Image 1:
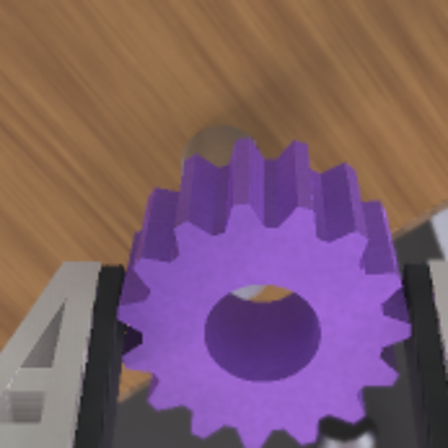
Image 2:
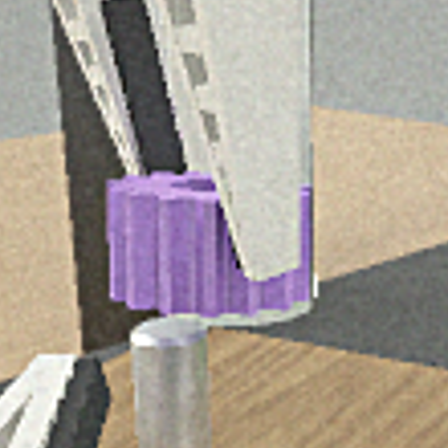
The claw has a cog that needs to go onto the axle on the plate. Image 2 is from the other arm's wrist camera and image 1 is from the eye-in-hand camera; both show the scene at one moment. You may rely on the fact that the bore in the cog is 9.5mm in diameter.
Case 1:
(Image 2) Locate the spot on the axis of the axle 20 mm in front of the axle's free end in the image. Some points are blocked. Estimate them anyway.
[158, 164]

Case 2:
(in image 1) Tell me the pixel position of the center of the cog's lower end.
[262, 257]

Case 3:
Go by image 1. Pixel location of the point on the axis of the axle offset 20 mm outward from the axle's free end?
[231, 404]

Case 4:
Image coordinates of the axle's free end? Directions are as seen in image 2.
[168, 327]

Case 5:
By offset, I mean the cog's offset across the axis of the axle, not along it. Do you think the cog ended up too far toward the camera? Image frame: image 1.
Yes

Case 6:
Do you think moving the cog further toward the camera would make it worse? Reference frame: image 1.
Yes

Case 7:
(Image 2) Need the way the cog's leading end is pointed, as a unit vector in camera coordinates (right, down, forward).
[-0.04, 0.95, 0.30]

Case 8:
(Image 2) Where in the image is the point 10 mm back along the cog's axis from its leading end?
[210, 210]

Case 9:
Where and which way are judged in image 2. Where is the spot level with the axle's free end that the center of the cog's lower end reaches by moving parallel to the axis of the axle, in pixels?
[213, 330]

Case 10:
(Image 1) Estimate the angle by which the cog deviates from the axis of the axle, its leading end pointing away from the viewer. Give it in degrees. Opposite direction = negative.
+4

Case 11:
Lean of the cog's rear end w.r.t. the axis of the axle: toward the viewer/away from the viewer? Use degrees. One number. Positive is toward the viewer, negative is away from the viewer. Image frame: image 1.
+4

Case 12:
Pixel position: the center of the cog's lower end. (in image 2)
[211, 292]

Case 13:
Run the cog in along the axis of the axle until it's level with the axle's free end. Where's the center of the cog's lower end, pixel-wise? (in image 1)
[259, 231]

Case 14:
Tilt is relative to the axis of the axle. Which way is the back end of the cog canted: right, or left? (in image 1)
It's canted left.

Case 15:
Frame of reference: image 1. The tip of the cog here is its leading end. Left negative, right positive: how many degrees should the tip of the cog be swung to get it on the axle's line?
-3°

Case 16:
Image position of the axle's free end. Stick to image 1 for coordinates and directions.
[226, 271]
